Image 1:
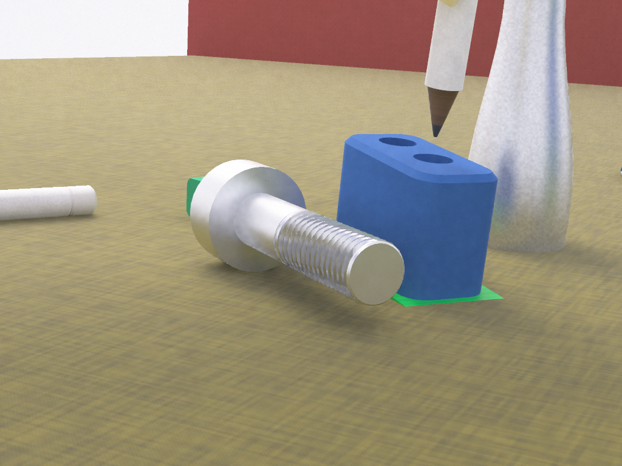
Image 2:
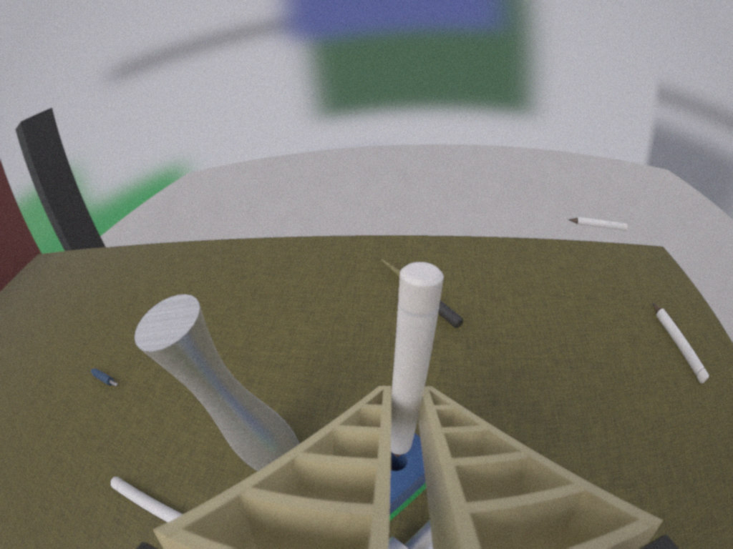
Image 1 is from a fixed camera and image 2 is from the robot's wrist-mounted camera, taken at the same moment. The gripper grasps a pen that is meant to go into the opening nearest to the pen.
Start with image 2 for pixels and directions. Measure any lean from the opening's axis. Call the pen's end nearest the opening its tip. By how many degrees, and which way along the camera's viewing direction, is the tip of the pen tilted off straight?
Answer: 2° toward the camera
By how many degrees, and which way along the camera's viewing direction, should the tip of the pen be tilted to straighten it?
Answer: 2° away from the camera
